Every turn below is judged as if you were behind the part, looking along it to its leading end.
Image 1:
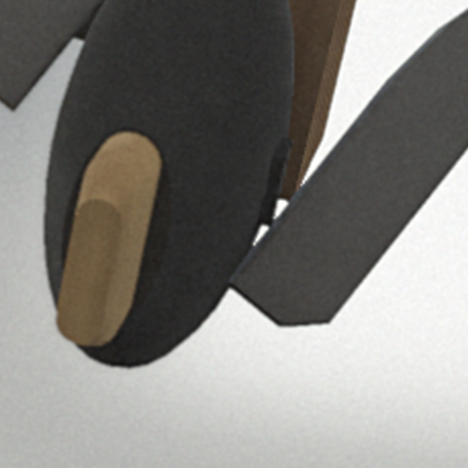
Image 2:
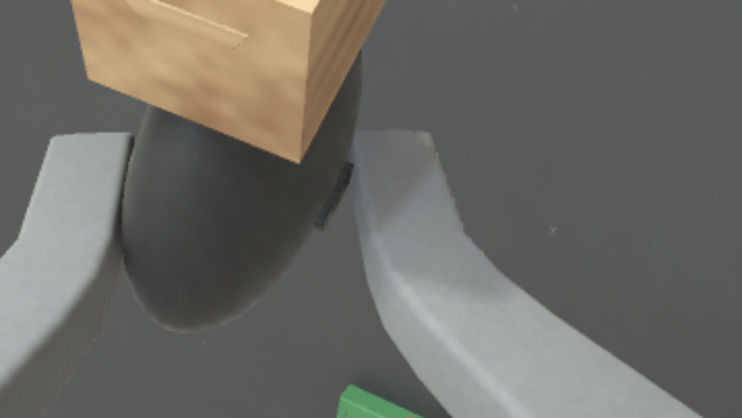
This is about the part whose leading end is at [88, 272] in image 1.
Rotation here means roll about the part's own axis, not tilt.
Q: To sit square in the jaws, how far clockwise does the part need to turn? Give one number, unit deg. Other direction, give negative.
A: -26
